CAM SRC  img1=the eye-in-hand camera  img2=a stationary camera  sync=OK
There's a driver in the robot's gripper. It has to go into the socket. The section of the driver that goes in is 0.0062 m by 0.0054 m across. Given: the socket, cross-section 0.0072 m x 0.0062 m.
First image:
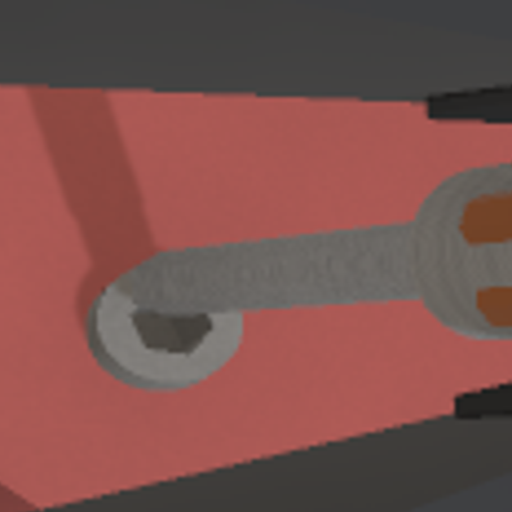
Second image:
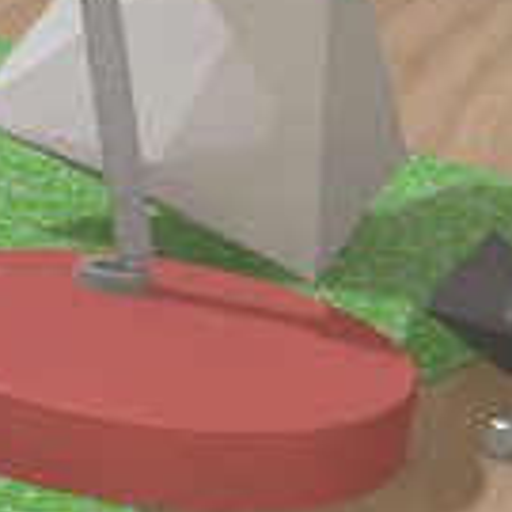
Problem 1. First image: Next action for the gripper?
Swing the driver's back end 10.7° to the left and 12.0° toward the top of the picture, pivoting on its bottom. Turn it 11.4° anticlockwise, as seen from its back end. Shift the driver 2.5 mm to the right and 2.3 mm toward the bottom of the picture. Then guide it straight in.
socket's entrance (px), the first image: (172, 321)
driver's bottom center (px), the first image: (161, 284)
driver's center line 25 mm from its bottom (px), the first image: (306, 270)
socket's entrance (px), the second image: (112, 266)
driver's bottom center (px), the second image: (135, 257)
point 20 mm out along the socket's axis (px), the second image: (130, 147)
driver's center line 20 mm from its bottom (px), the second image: (118, 137)
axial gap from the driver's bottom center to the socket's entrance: 2.0 mm
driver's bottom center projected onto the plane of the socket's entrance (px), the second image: (133, 269)
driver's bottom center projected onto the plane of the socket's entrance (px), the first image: (153, 290)

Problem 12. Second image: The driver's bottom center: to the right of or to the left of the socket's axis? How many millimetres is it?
3.4 mm right
